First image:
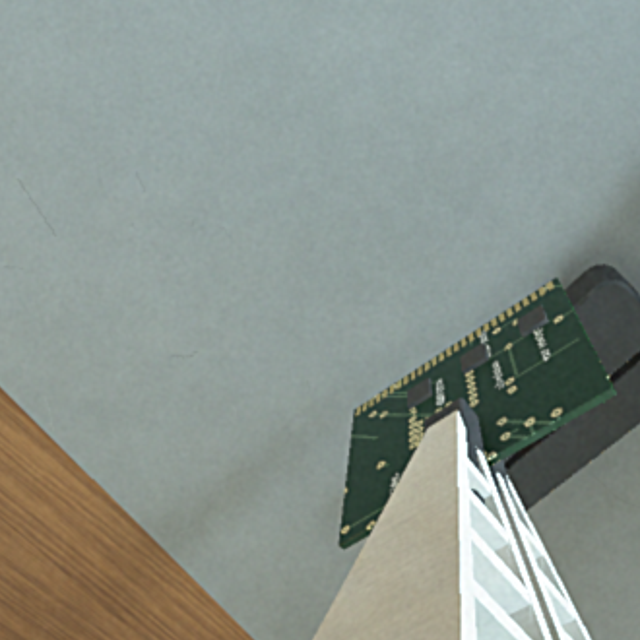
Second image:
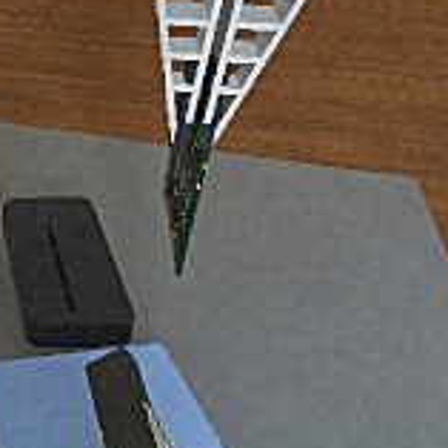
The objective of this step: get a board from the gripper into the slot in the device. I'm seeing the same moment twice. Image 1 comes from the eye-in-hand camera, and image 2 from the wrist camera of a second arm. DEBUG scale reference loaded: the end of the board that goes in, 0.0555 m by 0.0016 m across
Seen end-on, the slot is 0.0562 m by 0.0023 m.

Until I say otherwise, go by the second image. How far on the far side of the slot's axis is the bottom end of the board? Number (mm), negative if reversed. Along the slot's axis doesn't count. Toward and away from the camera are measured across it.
14.8

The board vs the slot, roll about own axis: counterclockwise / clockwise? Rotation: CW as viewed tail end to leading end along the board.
clockwise

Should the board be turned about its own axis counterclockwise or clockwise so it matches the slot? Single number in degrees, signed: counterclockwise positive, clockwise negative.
11

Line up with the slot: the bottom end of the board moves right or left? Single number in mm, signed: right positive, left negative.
-39.2

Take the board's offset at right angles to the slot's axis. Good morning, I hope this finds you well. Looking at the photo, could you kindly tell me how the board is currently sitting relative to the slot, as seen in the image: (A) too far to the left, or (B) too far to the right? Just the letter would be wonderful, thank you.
B
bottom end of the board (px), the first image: x=451, y=349
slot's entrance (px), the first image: x=564, y=418
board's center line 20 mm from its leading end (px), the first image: x=456, y=393
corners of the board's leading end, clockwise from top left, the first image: x=356, y=407, x=553, y=278, x=556, y=284, x=360, y=412
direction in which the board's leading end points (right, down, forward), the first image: [0.00, -0.56, 0.83]
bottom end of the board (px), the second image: x=170, y=231
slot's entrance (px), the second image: x=59, y=264
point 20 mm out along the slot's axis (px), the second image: x=65, y=222
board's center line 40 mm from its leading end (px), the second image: x=191, y=138
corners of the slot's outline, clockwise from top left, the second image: x=45, y=224, x=50, y=223, x=76, y=311, x=70, y=311
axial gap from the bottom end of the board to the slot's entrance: 13.9 mm
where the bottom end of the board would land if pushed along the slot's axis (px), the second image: x=164, y=260
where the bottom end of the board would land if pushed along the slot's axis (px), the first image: x=447, y=324
